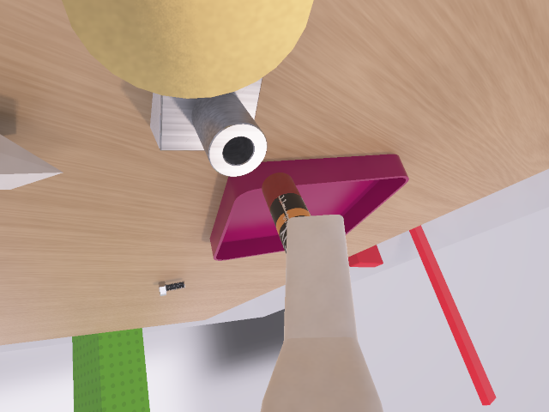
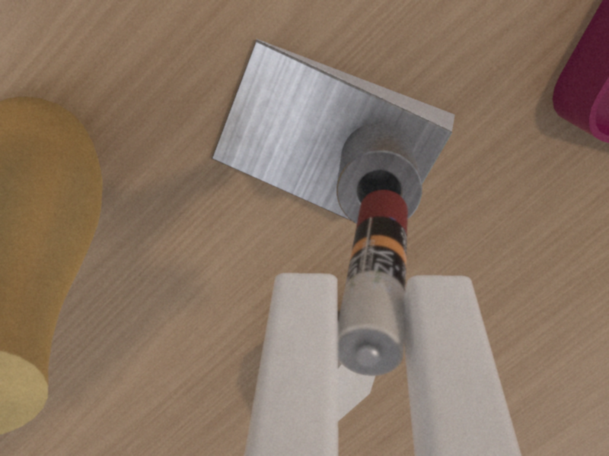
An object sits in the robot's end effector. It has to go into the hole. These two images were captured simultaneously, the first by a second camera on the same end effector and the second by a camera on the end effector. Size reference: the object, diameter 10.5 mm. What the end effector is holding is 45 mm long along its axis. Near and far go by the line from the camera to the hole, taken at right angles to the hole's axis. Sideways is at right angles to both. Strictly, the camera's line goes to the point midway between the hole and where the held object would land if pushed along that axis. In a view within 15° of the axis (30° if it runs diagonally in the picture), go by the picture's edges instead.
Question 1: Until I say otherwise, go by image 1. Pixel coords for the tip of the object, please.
x=277, y=185
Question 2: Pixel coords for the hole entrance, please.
x=238, y=151
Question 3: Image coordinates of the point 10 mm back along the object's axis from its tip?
x=285, y=204
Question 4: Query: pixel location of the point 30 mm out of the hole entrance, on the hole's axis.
x=267, y=200
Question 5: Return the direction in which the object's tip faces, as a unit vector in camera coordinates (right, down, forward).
[-0.25, -0.61, 0.76]
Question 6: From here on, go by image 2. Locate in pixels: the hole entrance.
x=378, y=191
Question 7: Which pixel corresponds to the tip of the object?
x=383, y=210
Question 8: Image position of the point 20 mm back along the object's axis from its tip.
x=377, y=262
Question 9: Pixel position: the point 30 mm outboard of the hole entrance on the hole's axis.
x=381, y=242
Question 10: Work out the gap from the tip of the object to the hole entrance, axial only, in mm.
25
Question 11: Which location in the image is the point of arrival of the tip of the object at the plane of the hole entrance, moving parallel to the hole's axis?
x=380, y=172
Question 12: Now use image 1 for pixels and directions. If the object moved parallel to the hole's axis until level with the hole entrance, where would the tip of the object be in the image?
x=252, y=146
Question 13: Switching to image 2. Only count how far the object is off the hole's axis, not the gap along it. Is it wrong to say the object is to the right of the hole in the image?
No
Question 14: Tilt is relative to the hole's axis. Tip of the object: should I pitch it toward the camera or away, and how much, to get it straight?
Away, 6.0°
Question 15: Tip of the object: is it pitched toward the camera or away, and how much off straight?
Toward, 6.0°
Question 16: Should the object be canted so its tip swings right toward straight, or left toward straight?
Left
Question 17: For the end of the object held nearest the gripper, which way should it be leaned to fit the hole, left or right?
right
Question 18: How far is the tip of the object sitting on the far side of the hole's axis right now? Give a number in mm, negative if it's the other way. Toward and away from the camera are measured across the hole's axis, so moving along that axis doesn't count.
-5
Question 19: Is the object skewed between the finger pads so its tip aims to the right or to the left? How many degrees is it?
7.8° right
